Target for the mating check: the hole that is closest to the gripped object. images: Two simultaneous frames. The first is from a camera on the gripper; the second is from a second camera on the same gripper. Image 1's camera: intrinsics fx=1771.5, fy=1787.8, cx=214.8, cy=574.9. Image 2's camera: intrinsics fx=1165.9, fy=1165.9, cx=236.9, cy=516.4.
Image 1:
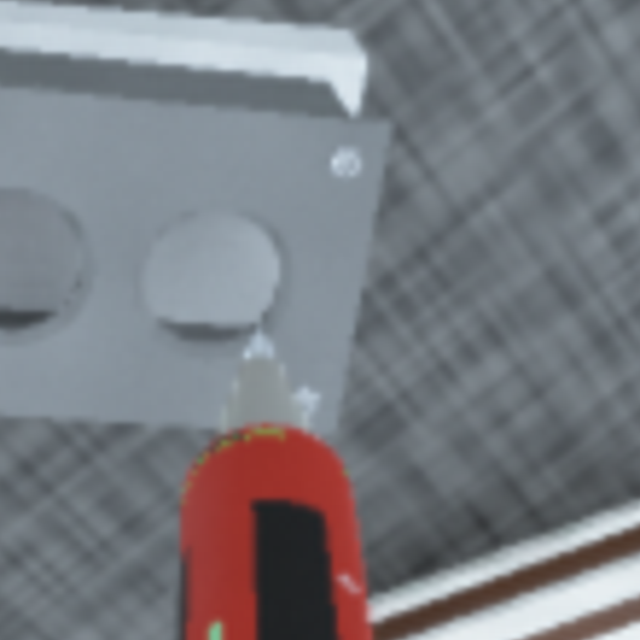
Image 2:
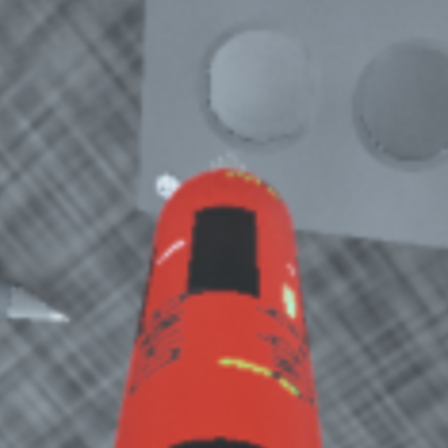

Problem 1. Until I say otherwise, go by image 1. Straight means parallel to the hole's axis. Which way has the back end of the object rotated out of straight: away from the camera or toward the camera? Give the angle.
Toward the camera, 3°

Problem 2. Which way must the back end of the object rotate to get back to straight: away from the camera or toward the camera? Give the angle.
Away from the camera, 3°
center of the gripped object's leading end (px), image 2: (227, 157)
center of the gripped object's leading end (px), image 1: (258, 339)
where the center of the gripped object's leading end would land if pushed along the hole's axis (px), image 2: (249, 117)
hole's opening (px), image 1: (213, 284)
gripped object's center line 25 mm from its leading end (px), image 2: (226, 204)
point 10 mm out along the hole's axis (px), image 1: (223, 314)
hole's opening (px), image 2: (258, 89)
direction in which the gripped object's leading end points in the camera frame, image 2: [0.00, -0.52, 0.85]
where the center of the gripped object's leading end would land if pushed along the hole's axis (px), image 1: (227, 251)
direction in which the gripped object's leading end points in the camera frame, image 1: [0.00, -0.52, 0.85]

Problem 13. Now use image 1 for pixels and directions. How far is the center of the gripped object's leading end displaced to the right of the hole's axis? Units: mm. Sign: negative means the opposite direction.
3.2

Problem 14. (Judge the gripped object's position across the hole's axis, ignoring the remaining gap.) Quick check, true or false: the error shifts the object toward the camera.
True
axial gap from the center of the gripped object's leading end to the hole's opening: 28.5 mm

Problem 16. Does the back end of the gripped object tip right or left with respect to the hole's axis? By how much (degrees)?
7° left

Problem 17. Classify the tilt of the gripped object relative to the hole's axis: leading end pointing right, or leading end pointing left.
right
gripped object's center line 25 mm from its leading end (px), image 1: (263, 434)
